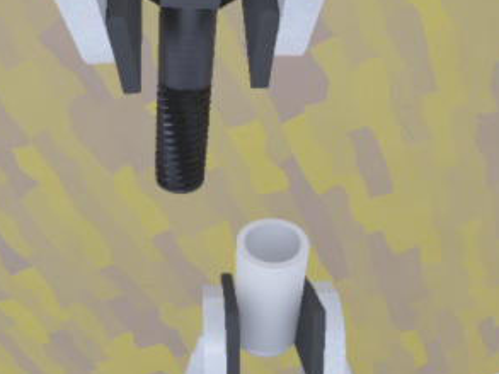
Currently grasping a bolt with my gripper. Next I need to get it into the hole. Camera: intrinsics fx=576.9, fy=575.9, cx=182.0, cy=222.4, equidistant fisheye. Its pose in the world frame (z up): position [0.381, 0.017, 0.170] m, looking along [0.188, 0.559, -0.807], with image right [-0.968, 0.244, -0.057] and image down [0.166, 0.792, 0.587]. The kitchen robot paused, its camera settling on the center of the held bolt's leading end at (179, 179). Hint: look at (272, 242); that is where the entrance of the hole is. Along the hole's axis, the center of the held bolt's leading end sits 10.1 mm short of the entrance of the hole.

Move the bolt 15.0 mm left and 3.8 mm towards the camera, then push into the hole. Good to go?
Not yet. That move goes the wrong way. Swing the bolt's tail end 5° left, pivoting on its tip. Shift the bolt 15.0 mm right and 3.8 mm towards the camera. Then push it straight in.
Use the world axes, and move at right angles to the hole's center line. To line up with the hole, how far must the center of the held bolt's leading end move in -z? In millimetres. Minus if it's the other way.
-3.9
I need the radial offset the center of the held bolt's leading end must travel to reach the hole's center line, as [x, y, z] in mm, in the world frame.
[-14.6, 3.4, 3.9]
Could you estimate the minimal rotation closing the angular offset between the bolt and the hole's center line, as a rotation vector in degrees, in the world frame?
[0, 1, 5]
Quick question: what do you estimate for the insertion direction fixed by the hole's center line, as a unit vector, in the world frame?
[0.20, 0.97, -0.10]
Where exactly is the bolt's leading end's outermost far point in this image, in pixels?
(181, 165)
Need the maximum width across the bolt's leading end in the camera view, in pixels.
48 px
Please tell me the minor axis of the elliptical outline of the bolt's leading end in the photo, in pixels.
29 px
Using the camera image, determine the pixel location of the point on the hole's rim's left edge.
(244, 242)
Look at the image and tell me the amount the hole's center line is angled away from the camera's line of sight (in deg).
47°
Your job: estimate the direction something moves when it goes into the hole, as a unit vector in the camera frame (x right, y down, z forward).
[0.05, 0.75, 0.66]
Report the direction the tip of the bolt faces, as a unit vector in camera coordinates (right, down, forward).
[-0.04, 0.75, 0.66]
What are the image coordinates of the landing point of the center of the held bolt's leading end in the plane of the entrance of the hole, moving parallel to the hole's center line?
(182, 227)
